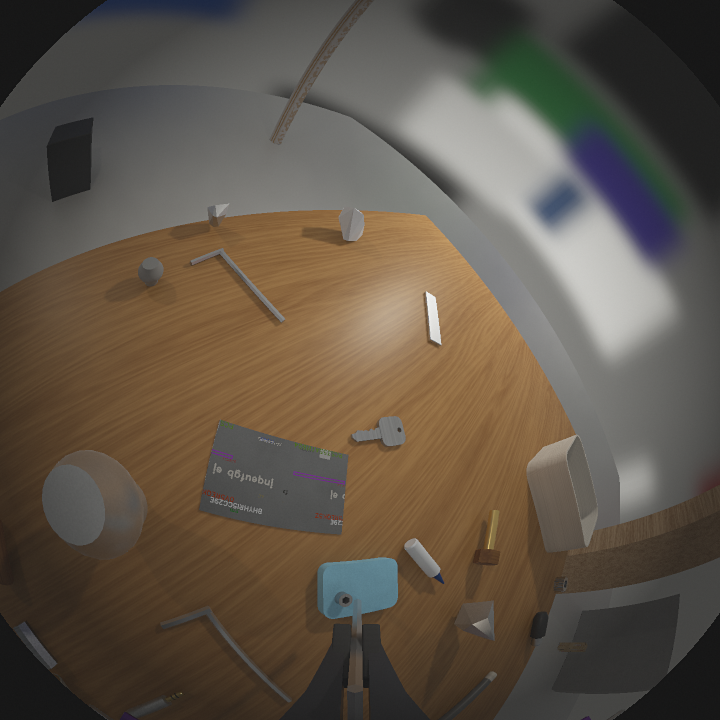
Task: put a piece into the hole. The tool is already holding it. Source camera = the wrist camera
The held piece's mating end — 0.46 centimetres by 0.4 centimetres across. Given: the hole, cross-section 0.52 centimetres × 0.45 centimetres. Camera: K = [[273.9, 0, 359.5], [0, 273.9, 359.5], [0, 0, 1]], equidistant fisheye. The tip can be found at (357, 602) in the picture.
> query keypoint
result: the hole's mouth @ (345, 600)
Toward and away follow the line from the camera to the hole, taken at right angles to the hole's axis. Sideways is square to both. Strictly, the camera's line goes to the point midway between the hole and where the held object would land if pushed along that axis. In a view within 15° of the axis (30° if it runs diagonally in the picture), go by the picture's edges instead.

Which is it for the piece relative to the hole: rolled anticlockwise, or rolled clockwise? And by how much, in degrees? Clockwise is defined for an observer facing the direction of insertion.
Hard to tell from this view: somewhere between 26° clockwise and 10° anticlockwise. I'd look again from closer, or from another side.
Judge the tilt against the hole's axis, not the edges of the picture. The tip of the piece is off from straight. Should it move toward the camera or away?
toward
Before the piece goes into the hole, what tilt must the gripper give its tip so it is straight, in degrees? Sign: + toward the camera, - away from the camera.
+25°
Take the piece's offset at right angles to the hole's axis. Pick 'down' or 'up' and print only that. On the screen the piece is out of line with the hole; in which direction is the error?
up
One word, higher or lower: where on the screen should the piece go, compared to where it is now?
lower
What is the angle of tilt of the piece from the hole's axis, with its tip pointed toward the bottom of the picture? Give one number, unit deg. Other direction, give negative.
-19
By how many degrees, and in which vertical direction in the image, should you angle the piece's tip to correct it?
19° down
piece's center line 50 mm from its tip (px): (356, 643)
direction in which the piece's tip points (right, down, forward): [0.00, 0.50, 0.87]
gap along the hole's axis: 13.9 mm
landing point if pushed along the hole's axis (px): (345, 595)
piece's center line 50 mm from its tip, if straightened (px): (422, 628)
